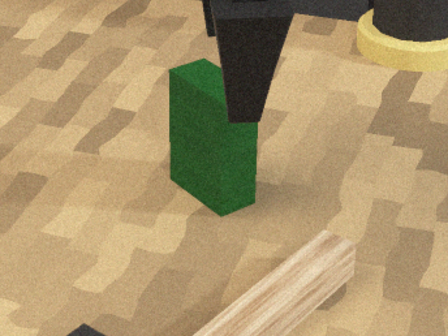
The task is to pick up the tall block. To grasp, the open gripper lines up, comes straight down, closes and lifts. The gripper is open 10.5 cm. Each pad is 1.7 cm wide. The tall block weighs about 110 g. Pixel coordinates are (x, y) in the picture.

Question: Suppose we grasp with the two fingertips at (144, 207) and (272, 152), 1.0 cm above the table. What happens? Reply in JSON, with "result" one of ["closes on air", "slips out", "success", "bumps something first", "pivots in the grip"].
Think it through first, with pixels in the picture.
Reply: Way in: clear.
The fingers overlap it by 6.9 cm from their tips.
Width at the pads: 2.7 cm
Once gripped, the pads press on it head-on.
Weight: about 110 g
Center of mass: (212, 137), 0.1 cm horizontally from the middle of where it's gripped
The pads can hold that.
Answer: {"result": "success"}
